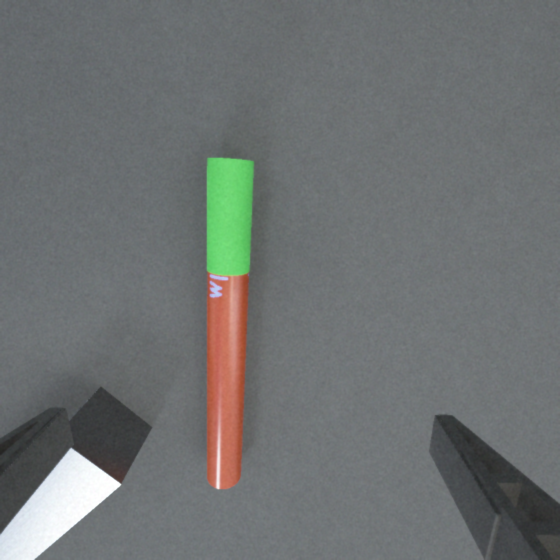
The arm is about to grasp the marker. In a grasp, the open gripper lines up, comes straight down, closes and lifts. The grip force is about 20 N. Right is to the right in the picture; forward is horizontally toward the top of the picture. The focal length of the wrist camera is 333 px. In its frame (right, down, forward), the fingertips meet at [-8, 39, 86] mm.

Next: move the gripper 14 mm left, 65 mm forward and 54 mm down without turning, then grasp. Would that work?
Yes.

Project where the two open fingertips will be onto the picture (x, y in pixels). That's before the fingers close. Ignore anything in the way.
[95, 169] and [353, 168]

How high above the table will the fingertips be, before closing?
6 mm
